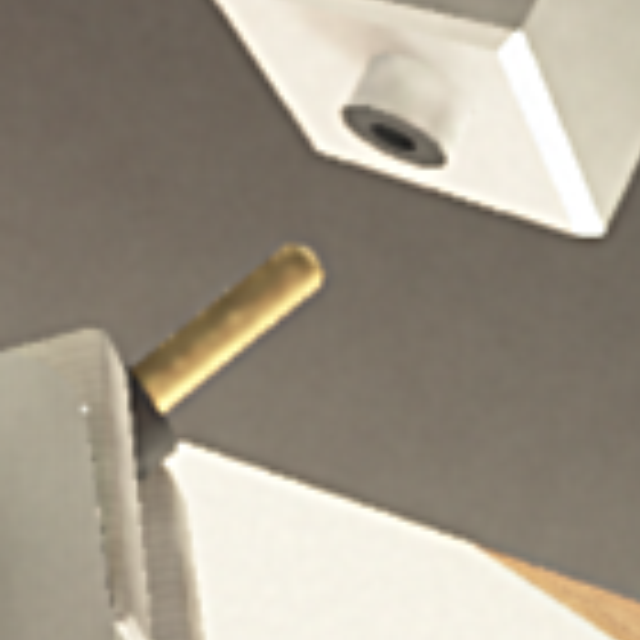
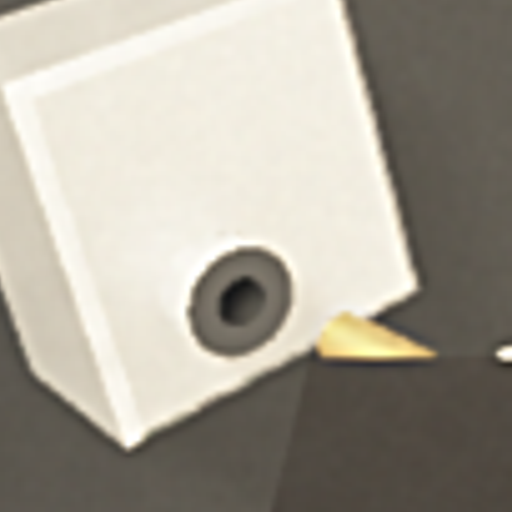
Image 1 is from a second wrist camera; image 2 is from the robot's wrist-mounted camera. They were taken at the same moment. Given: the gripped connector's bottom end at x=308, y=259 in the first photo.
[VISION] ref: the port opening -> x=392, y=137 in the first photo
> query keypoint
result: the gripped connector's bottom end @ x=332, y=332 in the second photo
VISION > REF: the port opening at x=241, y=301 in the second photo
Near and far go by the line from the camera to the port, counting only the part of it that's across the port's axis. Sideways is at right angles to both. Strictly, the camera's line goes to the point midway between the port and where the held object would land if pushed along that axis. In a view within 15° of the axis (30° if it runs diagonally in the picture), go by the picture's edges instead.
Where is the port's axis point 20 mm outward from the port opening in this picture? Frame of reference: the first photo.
x=276, y=350

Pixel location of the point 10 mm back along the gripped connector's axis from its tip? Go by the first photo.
x=214, y=335

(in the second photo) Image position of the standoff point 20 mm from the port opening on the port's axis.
x=371, y=374

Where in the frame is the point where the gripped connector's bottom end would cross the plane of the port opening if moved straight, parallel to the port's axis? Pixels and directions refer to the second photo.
x=256, y=291

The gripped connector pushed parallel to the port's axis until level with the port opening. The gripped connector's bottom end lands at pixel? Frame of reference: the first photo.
x=377, y=133

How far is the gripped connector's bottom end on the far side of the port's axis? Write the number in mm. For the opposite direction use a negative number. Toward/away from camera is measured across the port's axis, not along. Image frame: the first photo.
0.9

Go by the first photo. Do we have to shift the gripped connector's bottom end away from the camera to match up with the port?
No

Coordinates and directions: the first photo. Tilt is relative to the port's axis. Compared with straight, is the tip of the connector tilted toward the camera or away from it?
The tip is tilted 7.9° away from the camera.

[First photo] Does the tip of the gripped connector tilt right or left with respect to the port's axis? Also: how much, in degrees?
Right, 20.5°

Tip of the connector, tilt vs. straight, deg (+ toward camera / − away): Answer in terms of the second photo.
21.9°

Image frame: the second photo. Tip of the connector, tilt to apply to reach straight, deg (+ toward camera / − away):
-21.9°

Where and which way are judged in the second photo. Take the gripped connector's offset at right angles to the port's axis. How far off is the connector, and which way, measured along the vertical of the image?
1.3 mm toward the top

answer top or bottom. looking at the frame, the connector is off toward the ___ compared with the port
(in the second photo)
top
